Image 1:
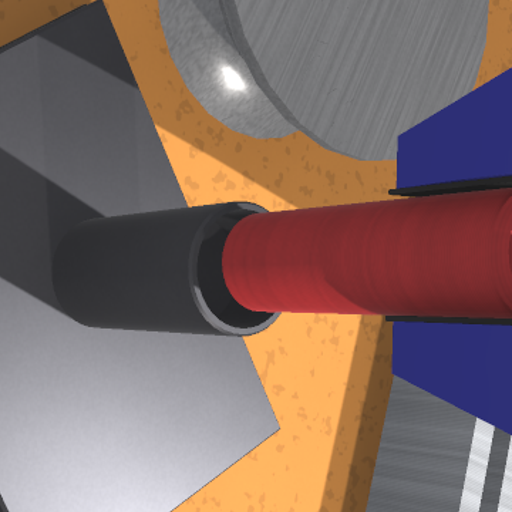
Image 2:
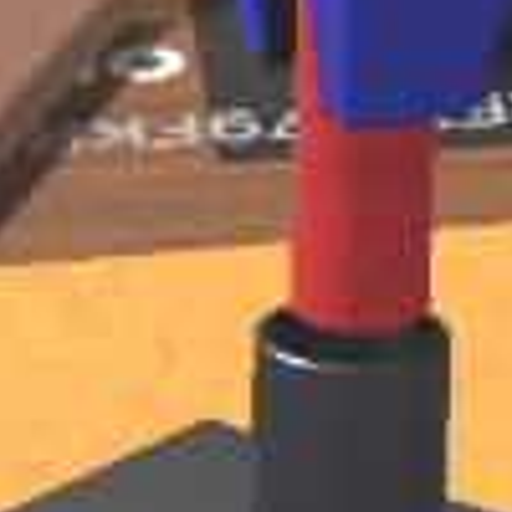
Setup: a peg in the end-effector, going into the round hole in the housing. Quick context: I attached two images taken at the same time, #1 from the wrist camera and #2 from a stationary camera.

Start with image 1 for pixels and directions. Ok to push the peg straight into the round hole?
Yes. It's lined up and straight, so push it straight in.
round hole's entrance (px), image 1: (244, 268)
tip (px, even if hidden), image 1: (255, 262)
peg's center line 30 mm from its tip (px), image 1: (456, 255)
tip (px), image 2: (358, 313)
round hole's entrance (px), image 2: (352, 330)
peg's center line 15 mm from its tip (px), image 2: (362, 178)
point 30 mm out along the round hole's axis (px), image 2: (360, 59)
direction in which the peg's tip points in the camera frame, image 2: [-0.04, 0.97, 0.23]
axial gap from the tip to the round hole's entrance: 2.2 mm
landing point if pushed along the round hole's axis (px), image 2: (358, 333)
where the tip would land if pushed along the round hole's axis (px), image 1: (243, 263)
